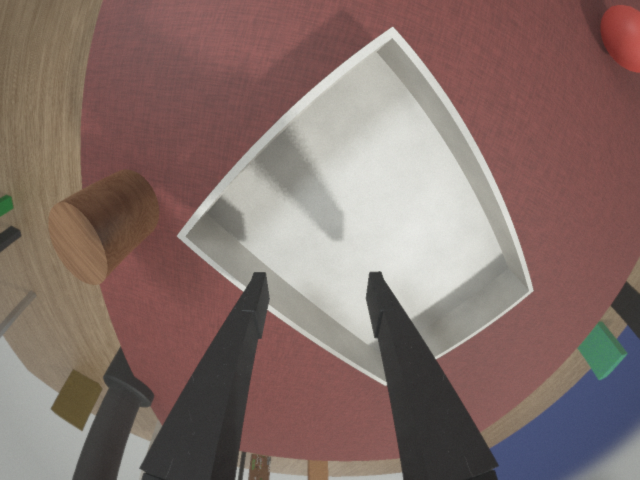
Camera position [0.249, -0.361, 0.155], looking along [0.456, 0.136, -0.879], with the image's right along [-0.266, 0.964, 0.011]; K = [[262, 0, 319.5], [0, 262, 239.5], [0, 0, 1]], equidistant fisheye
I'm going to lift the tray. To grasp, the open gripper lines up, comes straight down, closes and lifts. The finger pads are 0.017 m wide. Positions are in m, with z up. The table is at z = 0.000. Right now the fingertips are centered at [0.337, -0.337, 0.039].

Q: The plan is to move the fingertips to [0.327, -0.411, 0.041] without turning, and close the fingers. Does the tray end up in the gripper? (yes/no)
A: no

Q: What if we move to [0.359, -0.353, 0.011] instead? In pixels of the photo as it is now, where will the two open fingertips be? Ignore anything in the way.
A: [247, 278] and [327, 278]
